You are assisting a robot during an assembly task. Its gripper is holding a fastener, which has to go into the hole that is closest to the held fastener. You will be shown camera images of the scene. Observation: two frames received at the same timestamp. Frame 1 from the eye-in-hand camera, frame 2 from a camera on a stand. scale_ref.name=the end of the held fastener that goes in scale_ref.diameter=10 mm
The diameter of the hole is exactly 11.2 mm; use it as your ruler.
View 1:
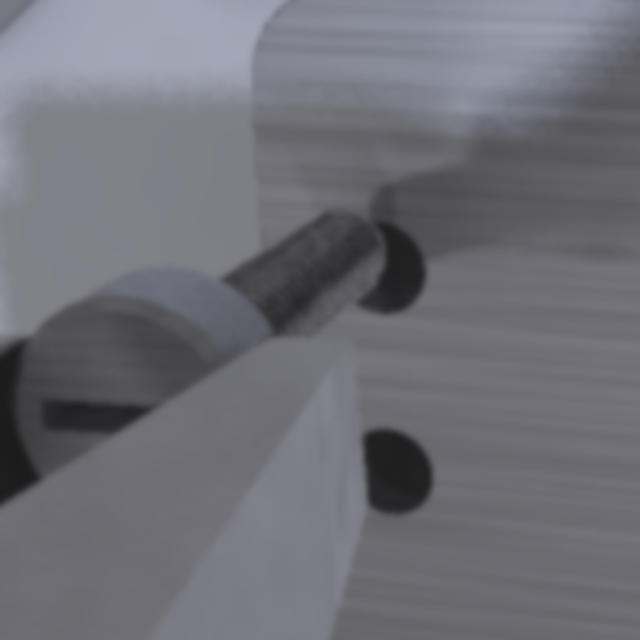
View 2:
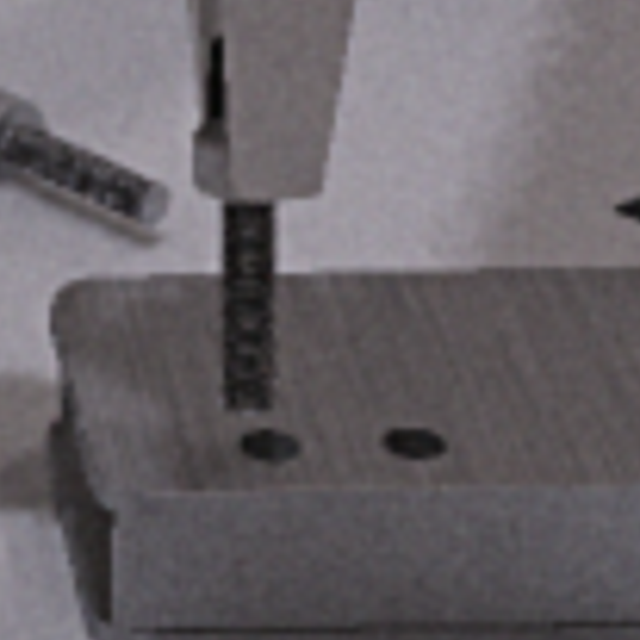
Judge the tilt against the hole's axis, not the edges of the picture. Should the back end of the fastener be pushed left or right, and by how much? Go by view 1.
Left, 6°
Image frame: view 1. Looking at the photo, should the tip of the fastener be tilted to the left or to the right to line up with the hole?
To the right.
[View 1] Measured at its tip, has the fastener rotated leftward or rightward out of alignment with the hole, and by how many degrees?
Leftward, 6°
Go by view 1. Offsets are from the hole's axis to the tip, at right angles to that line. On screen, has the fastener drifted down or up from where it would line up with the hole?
Up
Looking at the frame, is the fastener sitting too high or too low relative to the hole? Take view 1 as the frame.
Too high
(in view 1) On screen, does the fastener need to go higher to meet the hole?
No
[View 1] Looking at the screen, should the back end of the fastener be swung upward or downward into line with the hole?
downward
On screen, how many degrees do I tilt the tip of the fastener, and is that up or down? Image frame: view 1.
2°, up
